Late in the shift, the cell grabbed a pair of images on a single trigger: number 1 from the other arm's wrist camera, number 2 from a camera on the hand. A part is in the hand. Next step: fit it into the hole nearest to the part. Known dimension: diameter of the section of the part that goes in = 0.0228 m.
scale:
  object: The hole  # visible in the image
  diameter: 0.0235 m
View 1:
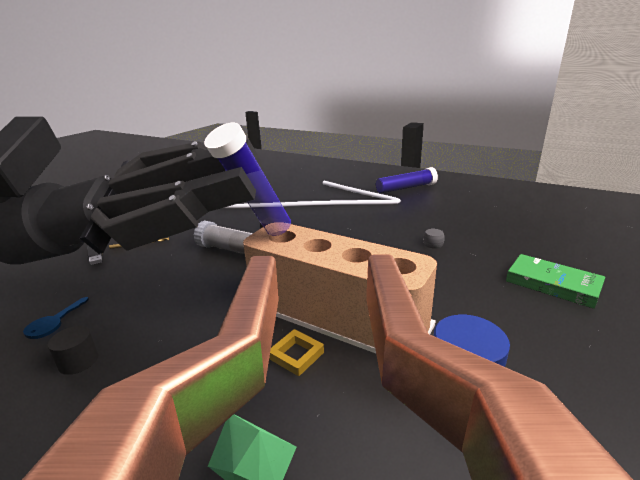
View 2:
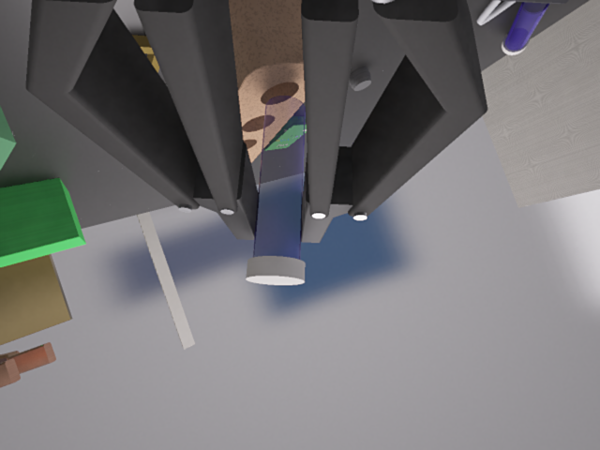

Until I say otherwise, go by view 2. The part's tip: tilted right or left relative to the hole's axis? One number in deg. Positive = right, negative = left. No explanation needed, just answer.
20

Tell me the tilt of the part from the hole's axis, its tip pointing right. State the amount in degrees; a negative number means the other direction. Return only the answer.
20

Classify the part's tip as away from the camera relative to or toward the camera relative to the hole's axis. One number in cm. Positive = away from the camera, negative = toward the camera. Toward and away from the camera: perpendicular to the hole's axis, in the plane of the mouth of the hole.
-0.2

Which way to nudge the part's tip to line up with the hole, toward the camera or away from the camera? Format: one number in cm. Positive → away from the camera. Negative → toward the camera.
0.2

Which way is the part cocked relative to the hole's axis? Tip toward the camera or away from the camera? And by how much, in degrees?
away, 20°

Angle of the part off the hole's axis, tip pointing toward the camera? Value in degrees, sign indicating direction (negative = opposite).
-20

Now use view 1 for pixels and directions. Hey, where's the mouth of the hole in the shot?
[282, 236]

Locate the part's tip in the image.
[279, 226]

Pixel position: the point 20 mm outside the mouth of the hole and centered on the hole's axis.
[280, 215]

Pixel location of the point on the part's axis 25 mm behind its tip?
[266, 206]

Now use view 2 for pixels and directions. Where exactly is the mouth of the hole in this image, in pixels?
[279, 93]

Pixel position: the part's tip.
[285, 108]

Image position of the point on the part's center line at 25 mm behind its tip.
[283, 146]

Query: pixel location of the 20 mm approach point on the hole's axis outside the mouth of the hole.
[291, 126]

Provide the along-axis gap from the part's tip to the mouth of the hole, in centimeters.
1.0 cm

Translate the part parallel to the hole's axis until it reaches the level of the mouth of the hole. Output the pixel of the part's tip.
[279, 92]

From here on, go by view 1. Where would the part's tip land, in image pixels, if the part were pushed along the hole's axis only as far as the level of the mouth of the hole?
[280, 236]

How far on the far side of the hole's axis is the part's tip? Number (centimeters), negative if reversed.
0.0

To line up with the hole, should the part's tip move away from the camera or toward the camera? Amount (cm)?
0.0 cm
